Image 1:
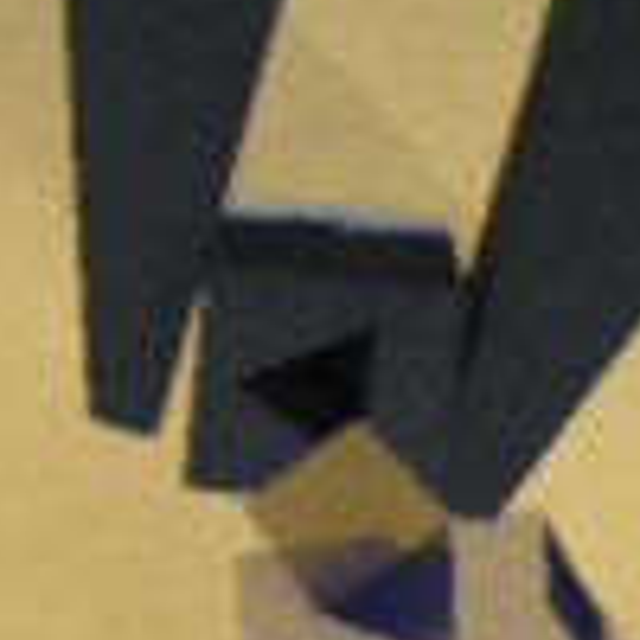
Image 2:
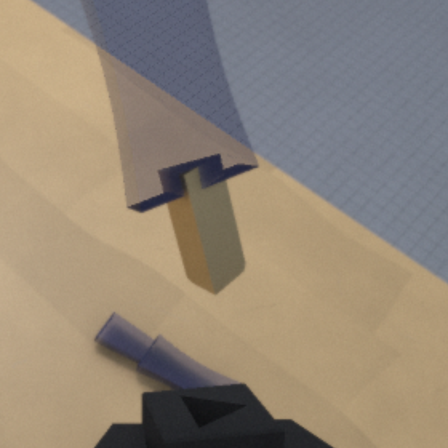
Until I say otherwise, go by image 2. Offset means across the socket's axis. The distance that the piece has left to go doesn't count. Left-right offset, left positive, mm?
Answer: -0.7 mm
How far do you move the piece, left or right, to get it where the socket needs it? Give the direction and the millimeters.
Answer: 0.7 mm left
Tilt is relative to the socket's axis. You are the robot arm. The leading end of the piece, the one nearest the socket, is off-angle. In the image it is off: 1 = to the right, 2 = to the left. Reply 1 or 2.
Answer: 1
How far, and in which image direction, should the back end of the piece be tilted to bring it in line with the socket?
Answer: 15° to the right
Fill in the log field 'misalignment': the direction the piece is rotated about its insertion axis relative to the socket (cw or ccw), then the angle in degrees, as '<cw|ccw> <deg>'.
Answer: ccw 10
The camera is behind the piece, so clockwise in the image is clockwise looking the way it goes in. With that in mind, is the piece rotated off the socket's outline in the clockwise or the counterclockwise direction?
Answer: It's rotated off in the counterclockwise direction.
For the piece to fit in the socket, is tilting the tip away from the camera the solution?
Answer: No
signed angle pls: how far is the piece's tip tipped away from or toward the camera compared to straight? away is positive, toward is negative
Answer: +5°
